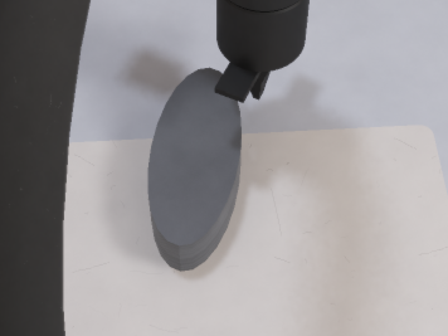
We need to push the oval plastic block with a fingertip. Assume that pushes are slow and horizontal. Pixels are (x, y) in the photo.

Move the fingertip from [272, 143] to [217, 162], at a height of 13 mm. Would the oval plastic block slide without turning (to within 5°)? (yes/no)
yes
